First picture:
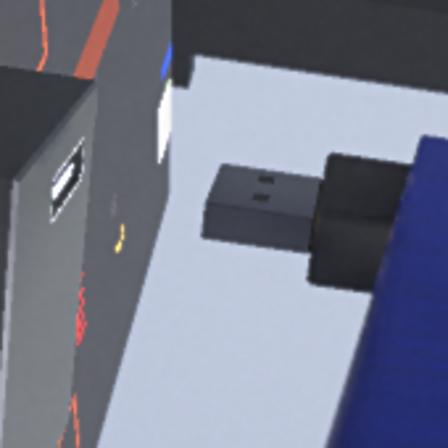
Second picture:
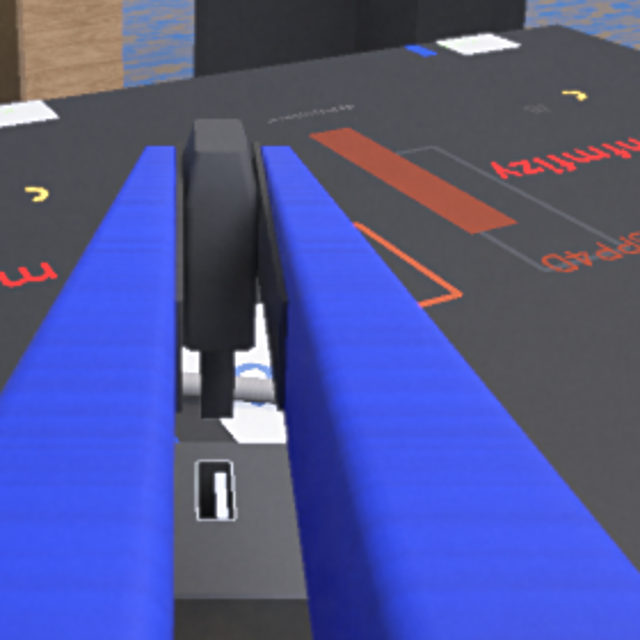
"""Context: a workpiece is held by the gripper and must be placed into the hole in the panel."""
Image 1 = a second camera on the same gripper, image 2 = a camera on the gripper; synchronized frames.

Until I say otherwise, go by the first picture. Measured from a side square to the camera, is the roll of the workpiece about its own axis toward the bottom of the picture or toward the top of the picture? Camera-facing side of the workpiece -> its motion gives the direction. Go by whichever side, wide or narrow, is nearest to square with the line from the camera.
down
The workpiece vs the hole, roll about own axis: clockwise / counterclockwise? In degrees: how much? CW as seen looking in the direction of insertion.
0°
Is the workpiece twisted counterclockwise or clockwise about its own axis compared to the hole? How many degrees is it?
0°
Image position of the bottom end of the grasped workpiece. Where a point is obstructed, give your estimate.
(210, 199)
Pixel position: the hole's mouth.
(68, 178)
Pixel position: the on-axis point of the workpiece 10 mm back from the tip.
(299, 212)
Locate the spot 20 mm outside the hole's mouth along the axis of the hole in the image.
(246, 204)
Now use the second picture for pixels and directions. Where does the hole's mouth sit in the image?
(215, 490)
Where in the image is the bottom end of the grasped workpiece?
(216, 394)
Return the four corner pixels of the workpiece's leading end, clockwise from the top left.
(199, 369), (230, 369), (234, 420), (200, 420)
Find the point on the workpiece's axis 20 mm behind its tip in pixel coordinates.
(217, 264)
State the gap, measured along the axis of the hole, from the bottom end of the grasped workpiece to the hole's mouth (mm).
16.0
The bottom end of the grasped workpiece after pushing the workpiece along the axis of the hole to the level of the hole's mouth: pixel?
(215, 490)
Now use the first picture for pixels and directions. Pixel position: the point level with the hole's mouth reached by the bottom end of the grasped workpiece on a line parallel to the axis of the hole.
(68, 178)
